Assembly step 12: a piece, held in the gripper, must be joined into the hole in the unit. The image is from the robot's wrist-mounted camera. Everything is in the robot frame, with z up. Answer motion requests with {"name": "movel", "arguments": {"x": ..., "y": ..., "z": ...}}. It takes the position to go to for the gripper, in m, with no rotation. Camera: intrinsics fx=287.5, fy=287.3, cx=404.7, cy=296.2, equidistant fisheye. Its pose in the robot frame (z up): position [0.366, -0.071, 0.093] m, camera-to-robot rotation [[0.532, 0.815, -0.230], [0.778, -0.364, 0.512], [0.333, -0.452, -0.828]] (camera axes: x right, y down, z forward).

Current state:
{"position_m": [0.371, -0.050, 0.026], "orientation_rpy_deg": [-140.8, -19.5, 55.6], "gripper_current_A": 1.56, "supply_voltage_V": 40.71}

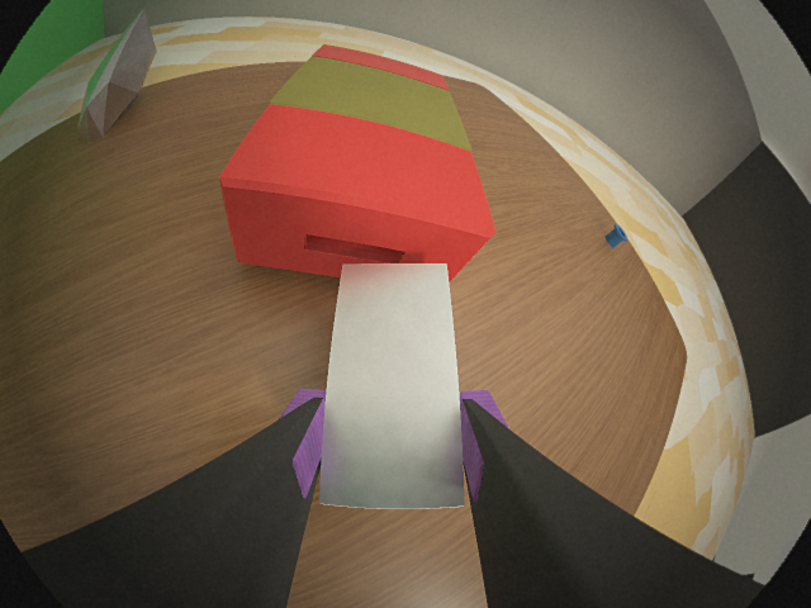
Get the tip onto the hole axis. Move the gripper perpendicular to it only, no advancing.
{"name": "movel", "arguments": {"x": 0.365, "y": -0.060, "z": 0.022}}
